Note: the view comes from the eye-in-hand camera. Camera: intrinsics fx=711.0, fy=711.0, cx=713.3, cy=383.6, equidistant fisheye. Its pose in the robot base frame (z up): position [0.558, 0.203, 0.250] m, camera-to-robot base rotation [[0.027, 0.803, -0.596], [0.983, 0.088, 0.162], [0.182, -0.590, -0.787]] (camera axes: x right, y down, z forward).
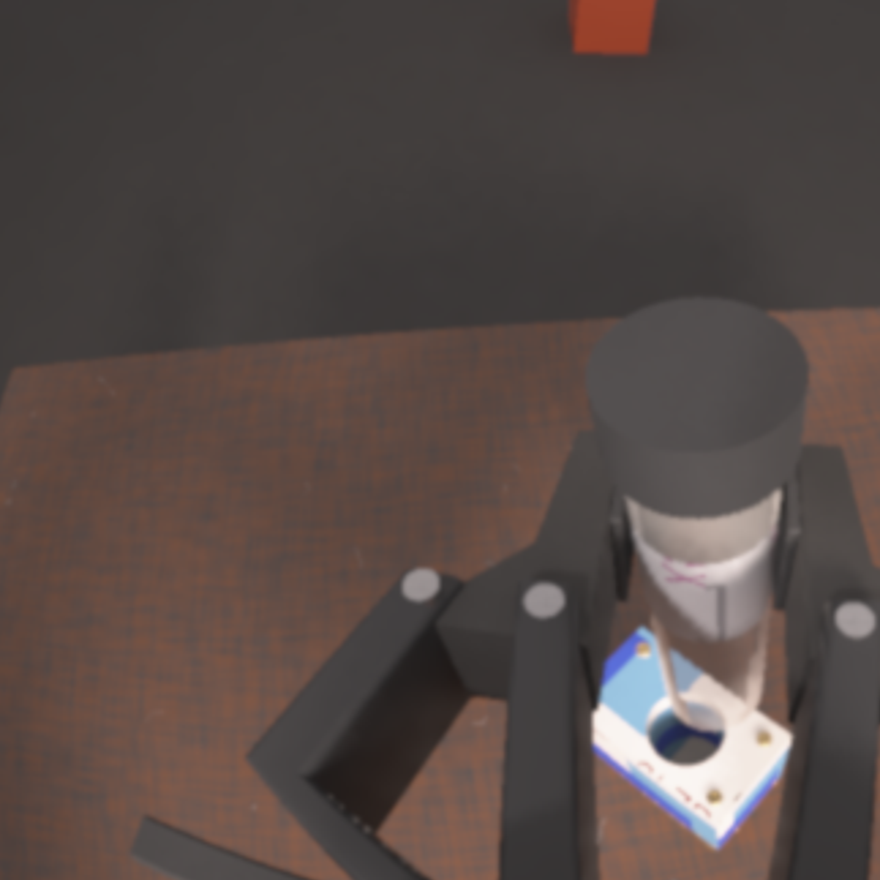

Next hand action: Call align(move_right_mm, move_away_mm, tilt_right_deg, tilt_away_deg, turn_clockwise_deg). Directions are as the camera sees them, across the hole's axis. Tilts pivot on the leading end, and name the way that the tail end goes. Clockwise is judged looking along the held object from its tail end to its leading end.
align(-7.5, 4.2, 1, 0, 0)

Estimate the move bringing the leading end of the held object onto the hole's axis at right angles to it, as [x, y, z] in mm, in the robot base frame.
[-3.8, -7.5, -2.0]

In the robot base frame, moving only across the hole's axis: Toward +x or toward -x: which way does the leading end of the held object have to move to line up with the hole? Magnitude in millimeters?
-x, 4 mm

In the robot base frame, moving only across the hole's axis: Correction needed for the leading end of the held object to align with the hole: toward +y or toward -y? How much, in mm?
-y, 7 mm

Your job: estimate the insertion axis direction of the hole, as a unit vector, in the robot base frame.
[0.16, 0.18, -0.97]

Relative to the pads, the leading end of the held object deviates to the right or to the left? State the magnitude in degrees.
Right, 3.7 deg
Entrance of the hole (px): [686, 729]
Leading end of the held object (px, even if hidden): [713, 688]
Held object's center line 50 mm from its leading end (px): [707, 580]
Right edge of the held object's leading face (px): [756, 684]
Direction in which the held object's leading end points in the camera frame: [0.02, 0.71, 0.70]
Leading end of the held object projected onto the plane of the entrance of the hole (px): [714, 741]
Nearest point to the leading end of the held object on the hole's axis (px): [679, 673]
